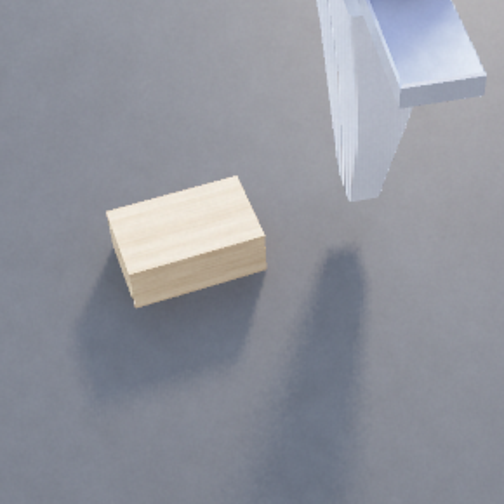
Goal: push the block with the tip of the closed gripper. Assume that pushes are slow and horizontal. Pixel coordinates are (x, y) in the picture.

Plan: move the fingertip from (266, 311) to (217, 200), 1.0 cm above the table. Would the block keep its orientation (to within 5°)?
No
